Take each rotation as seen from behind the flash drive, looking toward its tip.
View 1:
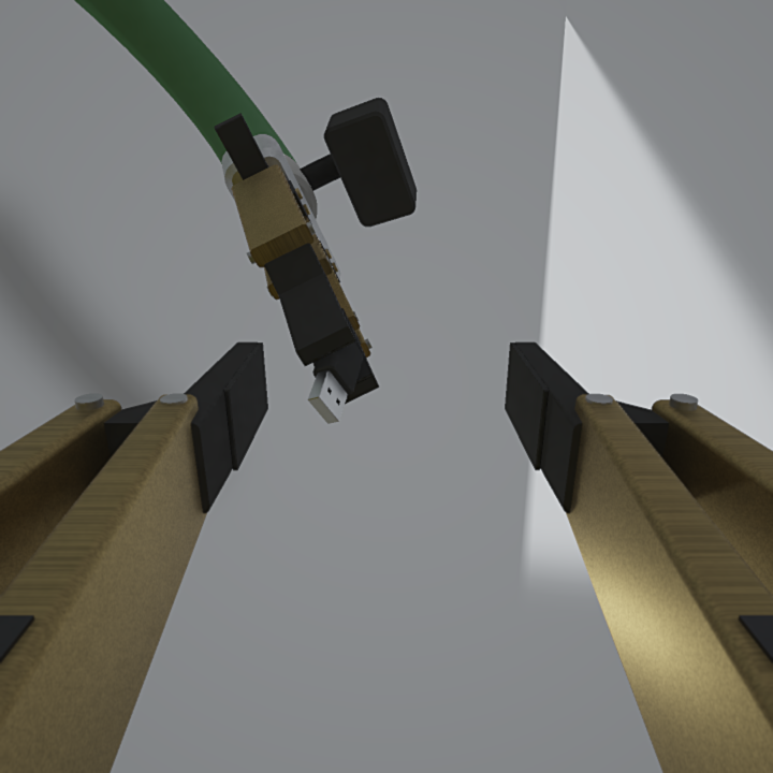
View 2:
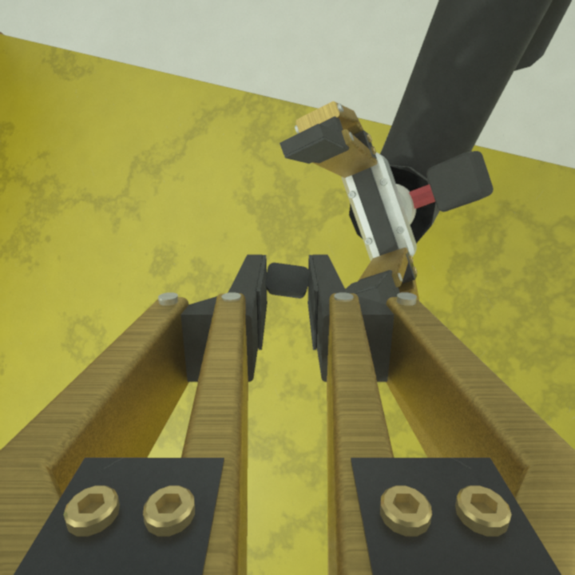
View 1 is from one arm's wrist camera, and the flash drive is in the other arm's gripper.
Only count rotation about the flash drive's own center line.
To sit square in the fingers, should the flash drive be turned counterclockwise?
Yes
